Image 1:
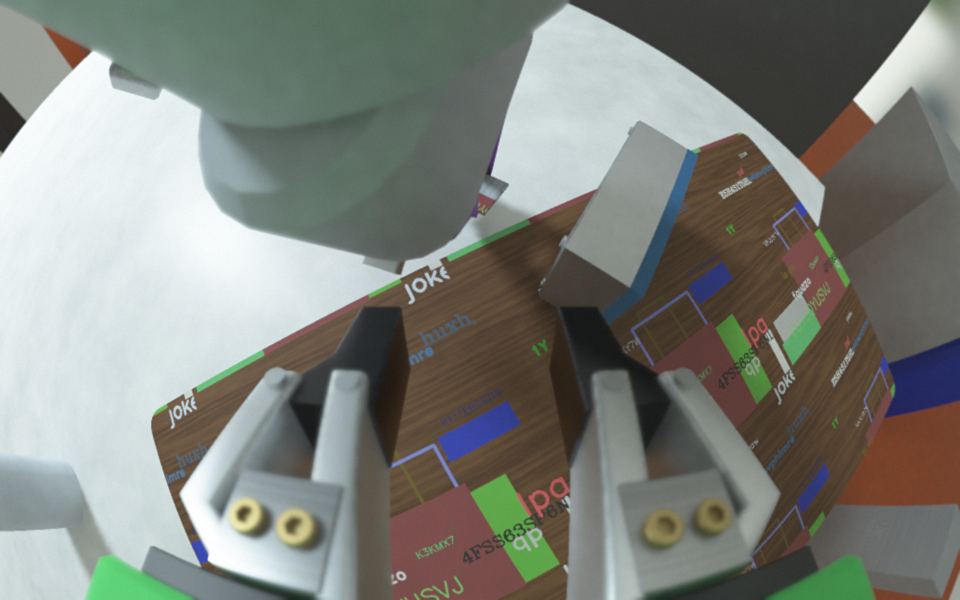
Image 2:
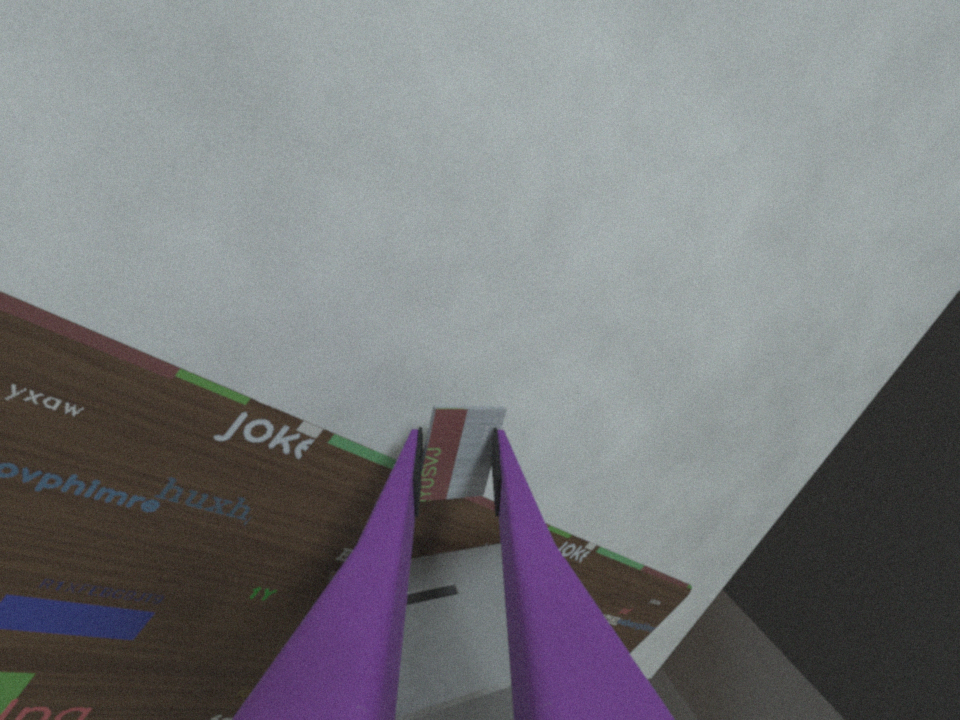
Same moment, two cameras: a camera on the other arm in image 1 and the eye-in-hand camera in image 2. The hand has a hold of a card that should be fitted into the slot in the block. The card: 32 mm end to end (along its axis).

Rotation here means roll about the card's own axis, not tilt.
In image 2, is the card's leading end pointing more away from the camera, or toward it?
Away
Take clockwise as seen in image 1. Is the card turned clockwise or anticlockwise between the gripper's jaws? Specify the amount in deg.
Clockwise, 24.2°
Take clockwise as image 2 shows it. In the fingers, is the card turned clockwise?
No
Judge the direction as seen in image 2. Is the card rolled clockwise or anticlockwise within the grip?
Anticlockwise
